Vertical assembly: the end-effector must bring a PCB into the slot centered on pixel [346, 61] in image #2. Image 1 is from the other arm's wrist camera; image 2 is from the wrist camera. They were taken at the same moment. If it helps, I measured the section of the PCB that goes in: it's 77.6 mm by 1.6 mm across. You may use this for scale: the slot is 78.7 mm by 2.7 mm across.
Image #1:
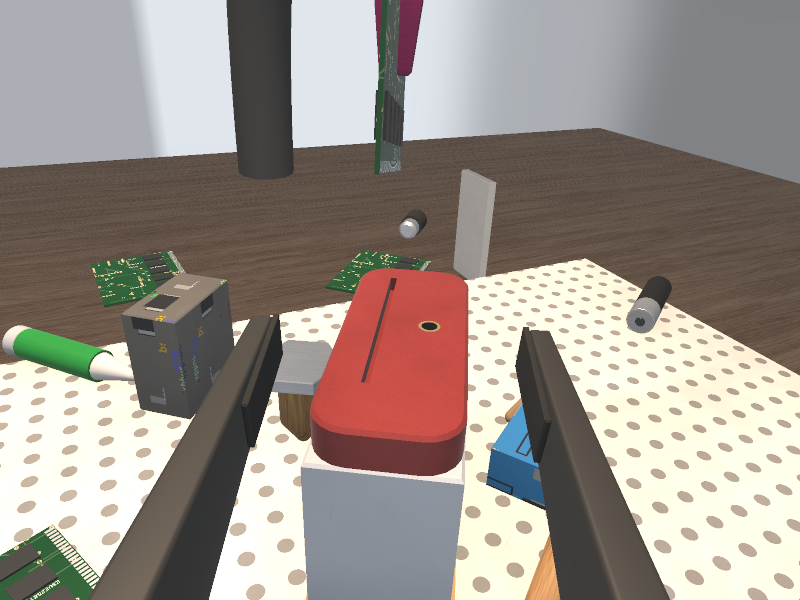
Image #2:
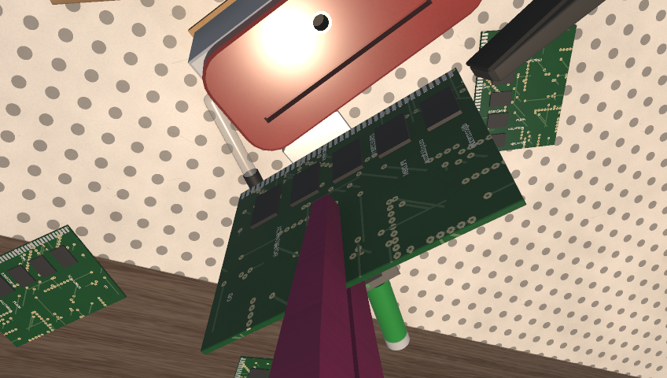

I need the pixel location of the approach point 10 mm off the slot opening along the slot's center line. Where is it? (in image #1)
(382, 298)
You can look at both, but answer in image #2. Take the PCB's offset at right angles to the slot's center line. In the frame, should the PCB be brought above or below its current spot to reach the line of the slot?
Above
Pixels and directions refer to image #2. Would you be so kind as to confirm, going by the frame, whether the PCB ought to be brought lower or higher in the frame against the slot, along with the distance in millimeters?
Higher, 10.2 mm
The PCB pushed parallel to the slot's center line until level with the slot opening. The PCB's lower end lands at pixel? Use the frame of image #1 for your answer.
(385, 301)
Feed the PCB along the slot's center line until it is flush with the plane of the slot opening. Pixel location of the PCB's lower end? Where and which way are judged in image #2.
(312, 89)
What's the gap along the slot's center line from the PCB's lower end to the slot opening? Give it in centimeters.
5.26 cm
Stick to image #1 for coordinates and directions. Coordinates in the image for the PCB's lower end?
(389, 172)
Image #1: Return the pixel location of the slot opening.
(381, 322)
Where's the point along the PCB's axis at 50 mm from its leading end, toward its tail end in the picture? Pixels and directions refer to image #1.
(397, 23)
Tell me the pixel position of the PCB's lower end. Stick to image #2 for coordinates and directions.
(340, 137)
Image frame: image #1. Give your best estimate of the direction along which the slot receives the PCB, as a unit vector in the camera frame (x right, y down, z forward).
[-0.04, 0.89, 0.46]
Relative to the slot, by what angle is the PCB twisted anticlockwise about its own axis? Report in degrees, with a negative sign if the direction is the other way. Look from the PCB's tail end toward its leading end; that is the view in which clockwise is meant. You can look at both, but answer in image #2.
1
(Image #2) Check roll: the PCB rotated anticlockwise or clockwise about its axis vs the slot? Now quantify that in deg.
anticlockwise, 1 deg
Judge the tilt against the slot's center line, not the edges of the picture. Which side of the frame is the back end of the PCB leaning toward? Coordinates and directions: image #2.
Left
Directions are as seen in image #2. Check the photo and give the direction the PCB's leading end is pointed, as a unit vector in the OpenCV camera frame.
[0.00, -0.58, 0.81]
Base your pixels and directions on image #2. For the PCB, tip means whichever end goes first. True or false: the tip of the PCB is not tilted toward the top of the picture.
False
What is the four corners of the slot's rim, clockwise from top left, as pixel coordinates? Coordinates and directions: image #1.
(390, 278), (397, 279), (369, 381), (361, 381)
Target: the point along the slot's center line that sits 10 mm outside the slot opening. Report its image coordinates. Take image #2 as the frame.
(352, 67)
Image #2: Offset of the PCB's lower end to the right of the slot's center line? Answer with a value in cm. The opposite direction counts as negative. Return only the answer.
-1.38
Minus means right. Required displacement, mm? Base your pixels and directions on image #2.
-13.8 mm
